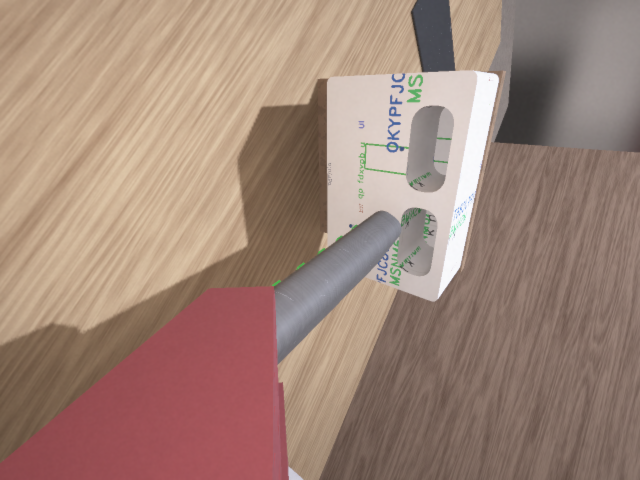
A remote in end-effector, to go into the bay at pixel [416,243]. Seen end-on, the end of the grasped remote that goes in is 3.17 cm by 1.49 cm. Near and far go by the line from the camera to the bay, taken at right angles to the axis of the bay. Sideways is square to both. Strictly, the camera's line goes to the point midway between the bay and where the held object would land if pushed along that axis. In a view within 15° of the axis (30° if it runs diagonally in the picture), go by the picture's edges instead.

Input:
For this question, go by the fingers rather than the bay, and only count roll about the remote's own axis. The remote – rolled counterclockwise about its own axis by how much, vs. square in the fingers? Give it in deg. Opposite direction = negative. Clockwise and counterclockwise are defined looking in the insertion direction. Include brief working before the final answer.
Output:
Across its tip, its midline runs from (365, 230) to (386, 248)
Square in the fingers, that would run from (363, 236) to (388, 242)
So it's rolled about 29° clockwise
Answer: -29
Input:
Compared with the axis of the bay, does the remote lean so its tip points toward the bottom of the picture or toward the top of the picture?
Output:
up
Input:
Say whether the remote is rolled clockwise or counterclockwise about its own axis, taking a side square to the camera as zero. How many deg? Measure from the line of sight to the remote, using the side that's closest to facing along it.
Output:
counterclockwise, 10°
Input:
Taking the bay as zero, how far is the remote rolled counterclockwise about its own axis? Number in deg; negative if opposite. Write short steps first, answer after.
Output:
Across its tip, its midline runs from (365, 230) to (386, 248)
Matched to the bay, that would run from (363, 236) to (388, 242)
So it's rolled about 29° clockwise
Answer: -29
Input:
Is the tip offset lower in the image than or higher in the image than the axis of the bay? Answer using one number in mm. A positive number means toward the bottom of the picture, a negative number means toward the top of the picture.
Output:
-12.7
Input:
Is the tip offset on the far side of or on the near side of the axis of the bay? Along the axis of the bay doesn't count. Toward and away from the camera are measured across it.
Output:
far side
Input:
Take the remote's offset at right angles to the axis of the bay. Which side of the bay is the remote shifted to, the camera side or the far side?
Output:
The far side, 10.7 mm.
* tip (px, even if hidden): (376, 239)
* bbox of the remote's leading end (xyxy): [355, 212, 399, 263]
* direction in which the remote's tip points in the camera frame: [0.57, -0.38, 0.73]
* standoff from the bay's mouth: 6.6 mm
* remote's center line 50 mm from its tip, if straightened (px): (307, 289)
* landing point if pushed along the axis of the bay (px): (382, 234)
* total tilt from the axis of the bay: 3°
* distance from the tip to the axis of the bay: 16.6 mm
